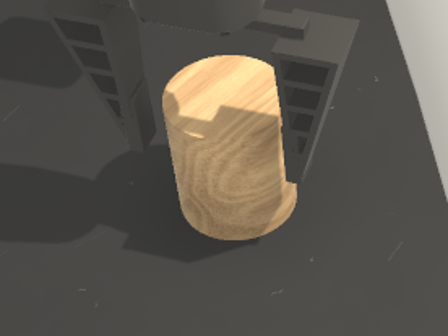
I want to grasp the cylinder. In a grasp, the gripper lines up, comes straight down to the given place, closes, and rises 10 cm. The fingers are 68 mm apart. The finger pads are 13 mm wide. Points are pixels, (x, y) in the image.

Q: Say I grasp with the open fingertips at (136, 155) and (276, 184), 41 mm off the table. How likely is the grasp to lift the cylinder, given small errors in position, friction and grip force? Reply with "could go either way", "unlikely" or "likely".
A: could go either way
